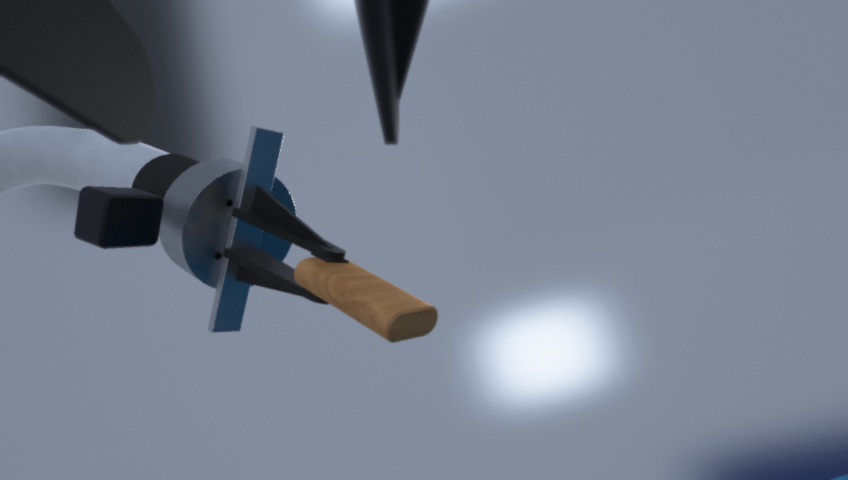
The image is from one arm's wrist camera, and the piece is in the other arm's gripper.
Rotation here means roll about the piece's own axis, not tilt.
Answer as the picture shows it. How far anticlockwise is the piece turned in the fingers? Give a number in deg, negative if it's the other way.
6

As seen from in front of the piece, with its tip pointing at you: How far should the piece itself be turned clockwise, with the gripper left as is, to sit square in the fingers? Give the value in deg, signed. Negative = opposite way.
6

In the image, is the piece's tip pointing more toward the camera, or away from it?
Toward
